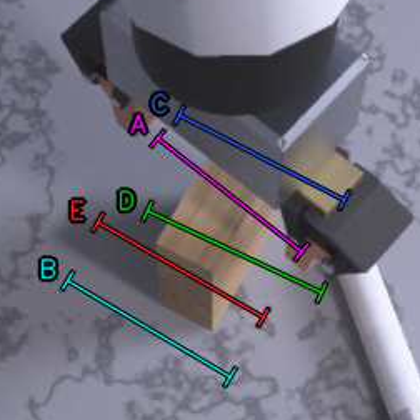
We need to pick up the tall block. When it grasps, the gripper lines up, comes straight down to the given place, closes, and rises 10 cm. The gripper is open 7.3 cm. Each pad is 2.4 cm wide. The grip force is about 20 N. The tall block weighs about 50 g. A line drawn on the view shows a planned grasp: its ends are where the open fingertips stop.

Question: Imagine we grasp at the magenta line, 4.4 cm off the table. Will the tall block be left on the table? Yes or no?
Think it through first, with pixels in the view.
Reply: Open fingertips: [157, 138] and [301, 251]
Way in: clear.
The fingers overlap it by 1.8 cm from their tips.
Width at the pads: 2.7 cm
Once gripped, the pads press on it head-on.
Weight: about 50 g
Center of mass: [220, 229], 0.9 cm horizontally from the middle of where it's gripped
The pads can hold that.
Answer: No
